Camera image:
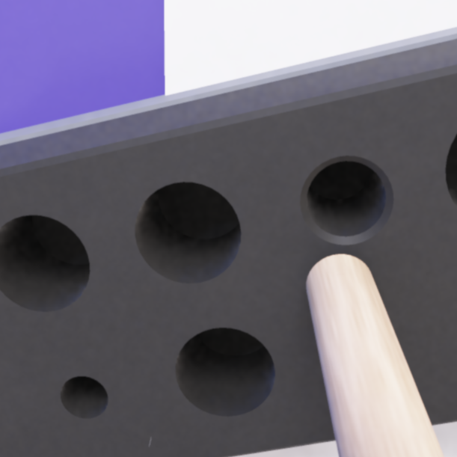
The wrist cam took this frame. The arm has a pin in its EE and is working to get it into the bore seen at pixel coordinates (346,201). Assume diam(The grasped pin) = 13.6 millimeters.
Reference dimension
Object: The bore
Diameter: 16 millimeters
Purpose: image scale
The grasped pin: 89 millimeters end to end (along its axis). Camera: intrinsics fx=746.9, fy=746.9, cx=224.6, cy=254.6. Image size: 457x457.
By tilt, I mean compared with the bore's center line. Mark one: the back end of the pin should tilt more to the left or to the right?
left

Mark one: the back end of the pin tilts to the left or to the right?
right

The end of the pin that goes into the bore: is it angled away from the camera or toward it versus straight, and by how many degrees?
Toward the camera, 4°

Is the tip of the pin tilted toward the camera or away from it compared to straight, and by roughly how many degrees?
Toward the camera, 4°

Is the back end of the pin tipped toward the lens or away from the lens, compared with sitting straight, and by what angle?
Away from the lens, 4°

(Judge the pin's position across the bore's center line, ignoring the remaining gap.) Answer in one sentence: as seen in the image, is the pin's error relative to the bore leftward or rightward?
Its error is leftward.

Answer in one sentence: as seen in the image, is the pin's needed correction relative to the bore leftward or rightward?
Its needed correction is rightward.

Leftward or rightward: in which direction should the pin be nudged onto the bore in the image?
Rightward

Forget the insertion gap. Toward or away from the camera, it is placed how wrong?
Too far away from the camera

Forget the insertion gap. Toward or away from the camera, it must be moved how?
Toward the camera
